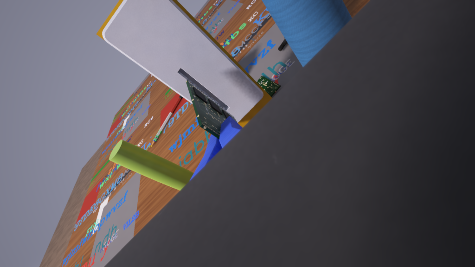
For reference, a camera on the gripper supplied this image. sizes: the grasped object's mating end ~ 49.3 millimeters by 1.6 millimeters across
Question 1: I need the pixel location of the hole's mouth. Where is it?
(205, 91)
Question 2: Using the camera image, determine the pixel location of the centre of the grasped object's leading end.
(211, 100)
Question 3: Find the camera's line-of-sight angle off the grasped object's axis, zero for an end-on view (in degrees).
26.8
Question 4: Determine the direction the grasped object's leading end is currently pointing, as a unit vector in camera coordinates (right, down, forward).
[-0.29, -0.54, 0.79]
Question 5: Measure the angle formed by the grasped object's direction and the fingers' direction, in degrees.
21.1
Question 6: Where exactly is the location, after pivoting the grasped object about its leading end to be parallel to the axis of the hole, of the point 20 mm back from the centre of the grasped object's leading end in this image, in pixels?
(217, 112)
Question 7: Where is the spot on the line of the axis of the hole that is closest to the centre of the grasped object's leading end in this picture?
(208, 96)
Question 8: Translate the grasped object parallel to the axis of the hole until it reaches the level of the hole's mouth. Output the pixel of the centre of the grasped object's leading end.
(209, 95)
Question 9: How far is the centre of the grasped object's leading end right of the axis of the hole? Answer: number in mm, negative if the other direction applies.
1.1
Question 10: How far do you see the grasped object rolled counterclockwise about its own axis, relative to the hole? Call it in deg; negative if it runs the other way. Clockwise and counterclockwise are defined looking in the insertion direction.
0.0
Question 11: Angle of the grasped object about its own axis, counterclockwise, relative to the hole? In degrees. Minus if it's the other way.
0.0
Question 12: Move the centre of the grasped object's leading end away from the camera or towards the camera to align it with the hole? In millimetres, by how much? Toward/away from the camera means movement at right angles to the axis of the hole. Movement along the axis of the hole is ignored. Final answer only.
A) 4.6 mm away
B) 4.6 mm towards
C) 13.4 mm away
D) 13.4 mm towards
B
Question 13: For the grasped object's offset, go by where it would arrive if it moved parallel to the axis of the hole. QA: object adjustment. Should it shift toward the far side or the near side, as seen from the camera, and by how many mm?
Near side, 4.6 mm
